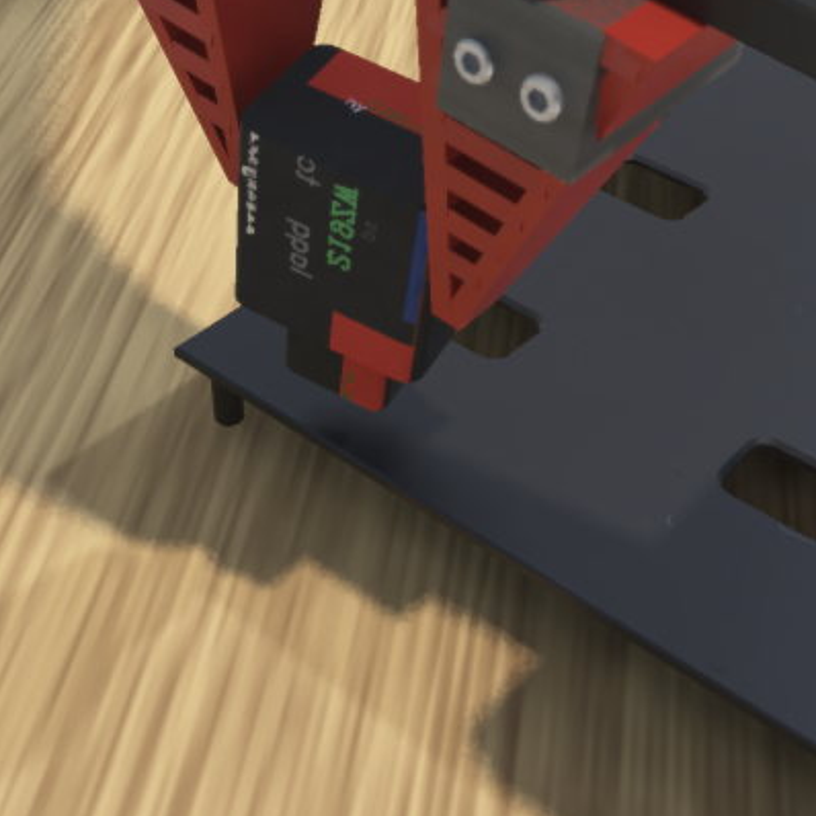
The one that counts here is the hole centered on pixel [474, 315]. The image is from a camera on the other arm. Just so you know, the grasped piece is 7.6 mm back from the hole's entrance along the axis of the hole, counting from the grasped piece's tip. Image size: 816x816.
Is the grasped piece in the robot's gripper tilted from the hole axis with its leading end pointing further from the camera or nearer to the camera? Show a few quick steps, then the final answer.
If it were straight, the grasped piece would be seen about 49° from end-on
It's seen about 42° from end-on
Its rear end leans 49 - 42 = 7° nearer to the camera, so its leading end points further from the camera
=> Further
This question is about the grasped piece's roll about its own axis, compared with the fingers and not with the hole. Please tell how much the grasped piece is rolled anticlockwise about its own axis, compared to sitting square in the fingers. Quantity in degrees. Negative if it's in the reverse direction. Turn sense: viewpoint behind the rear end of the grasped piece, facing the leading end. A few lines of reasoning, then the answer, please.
Across its leading end, its midline runs from (301, 345) to (396, 392)
Square in the fingers, that would run from (308, 339) to (390, 399)
So it's rolled about 12° anticlockwise
=> 12
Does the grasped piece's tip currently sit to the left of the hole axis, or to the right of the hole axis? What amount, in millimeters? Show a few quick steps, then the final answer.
Leading end at (348, 368), hole at (474, 315)
Gap along the axis ≈ 7.6 mm
Pushed straight in, it lands at (349, 406)
Its miss has a component of 122.5 px to the left
Scale that way ≈ 6.34 px/mm
Offset = 122.5 / 6.34 = 19.3 mm
=> 19.3 mm left
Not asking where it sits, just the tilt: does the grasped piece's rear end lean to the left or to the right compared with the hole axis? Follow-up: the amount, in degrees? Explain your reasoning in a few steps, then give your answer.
Leading end at (348, 368)
30 mm back along its center line: (367, 219)
If it were straight, that would be at (347, 198)
The difference has a component of 20.9 px to the right
At about 7.52 px/mm, that's 20.9 / 7.52 = 2.8 mm
Its rear end leans asin(2.8 / 30) = 5° that way, so its leading end points to the left
=> 5 degrees right
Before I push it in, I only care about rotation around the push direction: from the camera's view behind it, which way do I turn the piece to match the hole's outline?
Clockwise
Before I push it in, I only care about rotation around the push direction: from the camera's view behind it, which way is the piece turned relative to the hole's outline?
Counterclockwise
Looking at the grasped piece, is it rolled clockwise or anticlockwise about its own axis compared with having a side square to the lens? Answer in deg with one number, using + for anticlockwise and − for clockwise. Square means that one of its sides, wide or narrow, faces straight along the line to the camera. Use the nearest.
-24
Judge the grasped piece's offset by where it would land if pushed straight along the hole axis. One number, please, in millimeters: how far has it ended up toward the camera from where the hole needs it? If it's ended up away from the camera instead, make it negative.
+23.4 mm
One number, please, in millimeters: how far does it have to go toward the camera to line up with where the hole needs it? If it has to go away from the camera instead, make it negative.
-23.4 mm
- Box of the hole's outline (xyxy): [402, 272, 546, 361]
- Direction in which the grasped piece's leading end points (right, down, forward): [-0.15, 0.62, 0.77]
